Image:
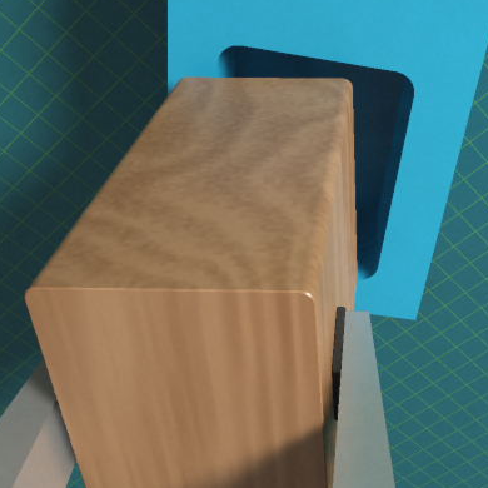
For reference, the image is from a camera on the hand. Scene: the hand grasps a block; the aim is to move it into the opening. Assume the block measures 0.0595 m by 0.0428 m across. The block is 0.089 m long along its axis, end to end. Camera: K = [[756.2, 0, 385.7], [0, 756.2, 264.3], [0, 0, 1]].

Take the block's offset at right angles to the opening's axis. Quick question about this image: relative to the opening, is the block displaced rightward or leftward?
It's displaced leftward.
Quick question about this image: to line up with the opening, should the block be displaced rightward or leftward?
It should be displaced rightward.
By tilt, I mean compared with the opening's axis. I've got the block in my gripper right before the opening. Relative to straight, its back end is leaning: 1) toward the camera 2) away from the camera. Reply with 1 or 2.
1
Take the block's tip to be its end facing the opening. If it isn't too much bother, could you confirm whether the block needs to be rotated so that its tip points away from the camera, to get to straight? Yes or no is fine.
No
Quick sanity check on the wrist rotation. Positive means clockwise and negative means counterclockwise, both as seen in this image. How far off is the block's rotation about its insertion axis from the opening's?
-10°
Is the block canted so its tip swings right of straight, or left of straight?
Right
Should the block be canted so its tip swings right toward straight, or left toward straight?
Left
